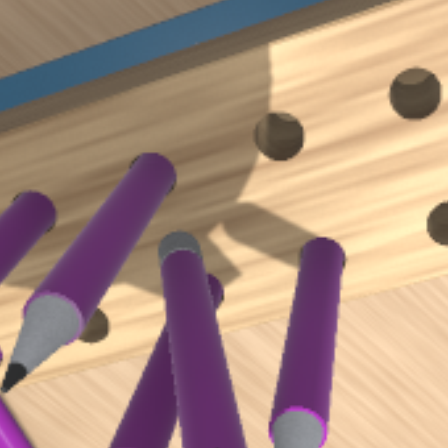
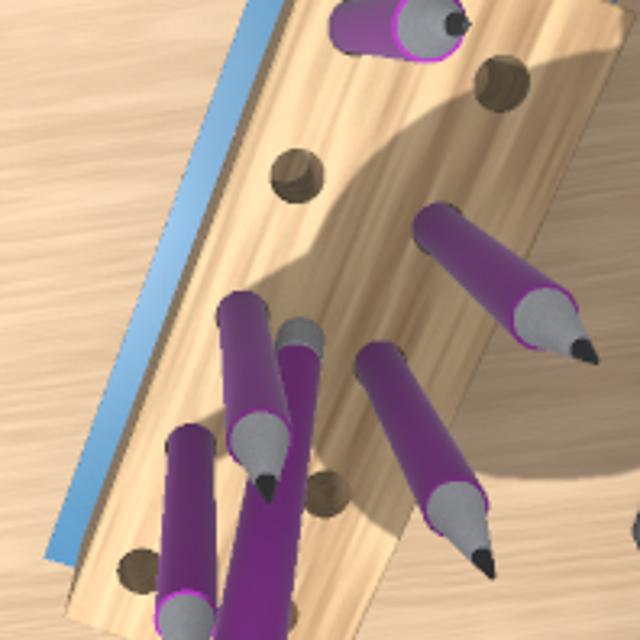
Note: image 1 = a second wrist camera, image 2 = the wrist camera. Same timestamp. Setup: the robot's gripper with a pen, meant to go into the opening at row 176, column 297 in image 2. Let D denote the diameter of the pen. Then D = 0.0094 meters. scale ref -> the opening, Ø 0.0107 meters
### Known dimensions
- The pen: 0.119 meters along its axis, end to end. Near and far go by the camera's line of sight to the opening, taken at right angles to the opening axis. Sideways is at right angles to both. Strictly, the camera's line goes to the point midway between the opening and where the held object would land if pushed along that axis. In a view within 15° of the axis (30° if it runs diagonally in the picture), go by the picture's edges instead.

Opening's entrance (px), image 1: (87, 323)
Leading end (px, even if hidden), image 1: (178, 249)
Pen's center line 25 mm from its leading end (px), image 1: (187, 296)
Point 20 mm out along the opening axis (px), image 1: (61, 366)
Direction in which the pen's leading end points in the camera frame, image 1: [-0.18, -0.44, 0.88]
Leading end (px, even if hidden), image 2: (300, 336)
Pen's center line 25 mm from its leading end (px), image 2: (290, 401)
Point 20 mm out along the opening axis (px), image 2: (307, 191)
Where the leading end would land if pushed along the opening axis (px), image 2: (300, 334)
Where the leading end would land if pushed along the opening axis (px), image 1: (179, 247)
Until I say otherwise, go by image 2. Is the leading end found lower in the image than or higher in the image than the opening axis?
Lower
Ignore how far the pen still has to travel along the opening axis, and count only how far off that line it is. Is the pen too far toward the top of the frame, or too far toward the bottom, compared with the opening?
Too far toward the bottom
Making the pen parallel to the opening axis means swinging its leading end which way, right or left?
Left
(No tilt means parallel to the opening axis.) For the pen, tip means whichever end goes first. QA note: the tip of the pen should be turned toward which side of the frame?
Left
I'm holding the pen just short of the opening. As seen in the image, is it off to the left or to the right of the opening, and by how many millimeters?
To the right, 1 mm
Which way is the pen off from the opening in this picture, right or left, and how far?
Right, 1 mm
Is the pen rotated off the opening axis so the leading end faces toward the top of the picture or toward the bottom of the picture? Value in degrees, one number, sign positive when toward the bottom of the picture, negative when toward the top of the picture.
-12.2
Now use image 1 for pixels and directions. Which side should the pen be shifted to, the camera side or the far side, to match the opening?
The far side, 30 mm.
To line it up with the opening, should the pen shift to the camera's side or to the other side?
the other side
